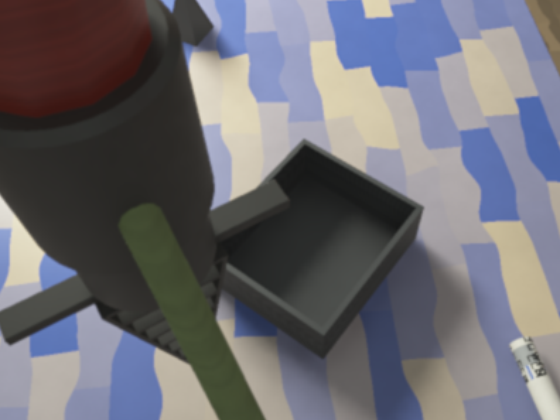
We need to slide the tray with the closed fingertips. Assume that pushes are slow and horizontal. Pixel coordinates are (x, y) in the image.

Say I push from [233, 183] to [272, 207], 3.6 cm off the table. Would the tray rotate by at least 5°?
No
